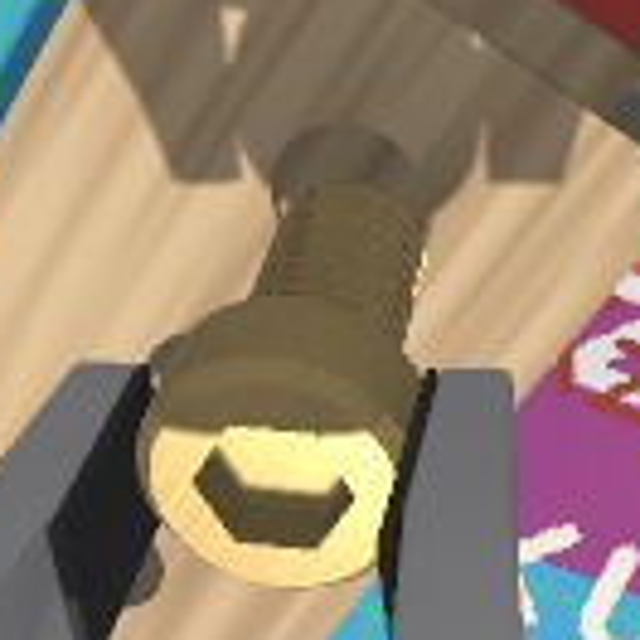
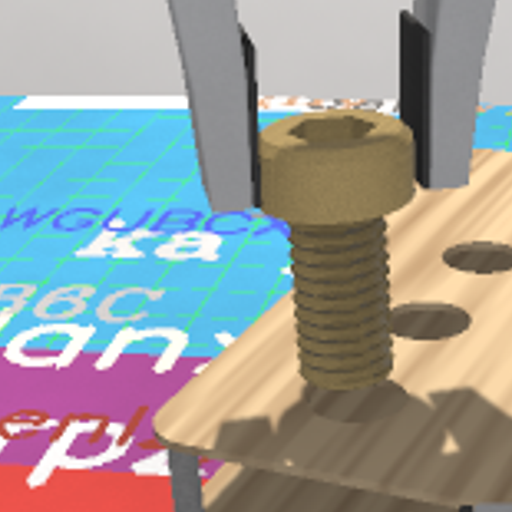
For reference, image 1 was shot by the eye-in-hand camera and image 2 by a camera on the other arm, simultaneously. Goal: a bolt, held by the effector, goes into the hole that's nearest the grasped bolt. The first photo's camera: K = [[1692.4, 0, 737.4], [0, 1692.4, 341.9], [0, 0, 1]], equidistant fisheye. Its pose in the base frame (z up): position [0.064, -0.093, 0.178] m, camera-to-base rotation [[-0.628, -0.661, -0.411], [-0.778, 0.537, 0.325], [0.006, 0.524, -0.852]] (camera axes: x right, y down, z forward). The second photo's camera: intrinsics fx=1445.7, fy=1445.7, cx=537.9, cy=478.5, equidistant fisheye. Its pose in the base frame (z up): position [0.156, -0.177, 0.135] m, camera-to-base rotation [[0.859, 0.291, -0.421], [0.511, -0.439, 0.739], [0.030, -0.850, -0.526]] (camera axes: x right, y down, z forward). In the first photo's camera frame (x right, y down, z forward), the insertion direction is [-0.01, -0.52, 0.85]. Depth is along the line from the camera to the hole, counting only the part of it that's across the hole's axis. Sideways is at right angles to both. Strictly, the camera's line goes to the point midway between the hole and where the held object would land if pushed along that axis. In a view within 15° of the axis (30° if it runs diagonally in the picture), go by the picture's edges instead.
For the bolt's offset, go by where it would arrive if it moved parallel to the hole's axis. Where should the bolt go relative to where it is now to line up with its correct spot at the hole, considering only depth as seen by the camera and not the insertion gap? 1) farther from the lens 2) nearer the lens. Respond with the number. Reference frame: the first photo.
2
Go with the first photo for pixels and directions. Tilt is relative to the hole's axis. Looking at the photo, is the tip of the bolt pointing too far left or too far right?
It's pointing too far left.
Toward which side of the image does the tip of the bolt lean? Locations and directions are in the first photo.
Left
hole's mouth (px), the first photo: (346, 193)
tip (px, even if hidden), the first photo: (351, 244)
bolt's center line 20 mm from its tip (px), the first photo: (316, 350)
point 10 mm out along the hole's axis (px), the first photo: (326, 239)
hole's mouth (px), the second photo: (357, 398)
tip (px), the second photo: (346, 370)
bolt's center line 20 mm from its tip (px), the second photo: (339, 257)
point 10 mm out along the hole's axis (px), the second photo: (355, 343)
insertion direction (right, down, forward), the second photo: [-0.03, 0.85, 0.53]
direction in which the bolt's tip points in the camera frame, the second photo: [0.00, 0.86, 0.51]
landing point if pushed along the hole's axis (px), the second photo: (347, 386)
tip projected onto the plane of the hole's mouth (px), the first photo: (356, 231)
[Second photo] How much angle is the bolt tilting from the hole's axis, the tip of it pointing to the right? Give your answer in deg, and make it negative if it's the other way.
2
